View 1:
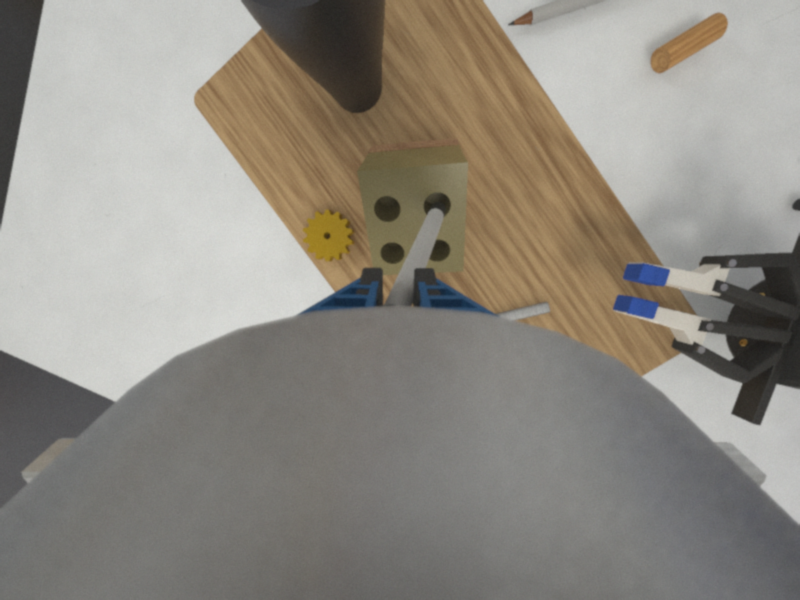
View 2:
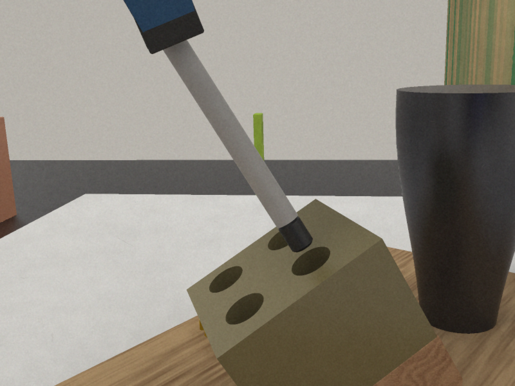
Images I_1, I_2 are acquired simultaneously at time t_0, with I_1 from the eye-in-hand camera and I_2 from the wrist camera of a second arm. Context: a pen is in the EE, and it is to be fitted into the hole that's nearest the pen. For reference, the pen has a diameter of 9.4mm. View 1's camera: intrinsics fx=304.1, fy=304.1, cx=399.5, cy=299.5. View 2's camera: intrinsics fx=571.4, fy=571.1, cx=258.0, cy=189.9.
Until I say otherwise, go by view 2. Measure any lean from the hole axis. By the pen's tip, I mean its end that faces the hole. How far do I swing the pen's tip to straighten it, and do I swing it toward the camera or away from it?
11.3°, away from the camera
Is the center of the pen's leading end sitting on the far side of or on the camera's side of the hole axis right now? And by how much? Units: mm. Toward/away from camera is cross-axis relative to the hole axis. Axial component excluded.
0.5 mm to the camera's side
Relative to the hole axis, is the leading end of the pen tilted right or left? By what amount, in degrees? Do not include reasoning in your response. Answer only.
0.6° right
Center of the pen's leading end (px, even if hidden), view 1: (438, 209)
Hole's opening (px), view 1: (437, 206)
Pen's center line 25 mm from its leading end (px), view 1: (431, 225)
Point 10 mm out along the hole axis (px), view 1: (437, 211)
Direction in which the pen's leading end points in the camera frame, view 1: [0.25, -0.59, 0.77]
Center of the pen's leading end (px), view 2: (303, 246)
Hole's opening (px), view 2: (310, 260)
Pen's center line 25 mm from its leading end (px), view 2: (269, 192)
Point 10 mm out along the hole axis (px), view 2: (298, 241)
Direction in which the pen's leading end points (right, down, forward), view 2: [0.53, 0.83, 0.14]
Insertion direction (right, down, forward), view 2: [0.50, 0.80, 0.33]
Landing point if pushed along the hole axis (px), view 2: (312, 260)
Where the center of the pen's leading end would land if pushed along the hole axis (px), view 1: (438, 205)
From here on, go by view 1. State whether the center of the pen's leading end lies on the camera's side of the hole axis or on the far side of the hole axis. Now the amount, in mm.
0.5 mm to the camera's side
